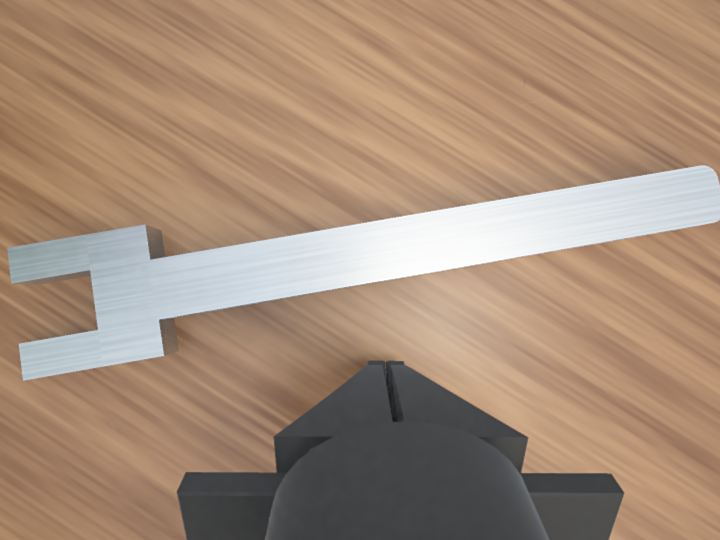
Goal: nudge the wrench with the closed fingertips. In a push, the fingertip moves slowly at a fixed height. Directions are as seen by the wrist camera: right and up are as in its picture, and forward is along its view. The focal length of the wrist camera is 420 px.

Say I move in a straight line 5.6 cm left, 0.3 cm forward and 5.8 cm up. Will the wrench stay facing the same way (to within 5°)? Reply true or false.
false

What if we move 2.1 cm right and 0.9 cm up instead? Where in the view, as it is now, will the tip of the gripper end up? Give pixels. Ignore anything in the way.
(448, 348)
